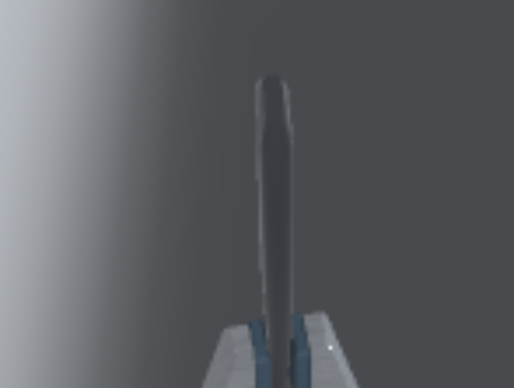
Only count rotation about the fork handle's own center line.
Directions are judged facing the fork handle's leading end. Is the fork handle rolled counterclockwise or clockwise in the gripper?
clockwise
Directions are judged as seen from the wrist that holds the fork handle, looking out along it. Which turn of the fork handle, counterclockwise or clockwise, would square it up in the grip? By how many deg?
clockwise, 5.4°
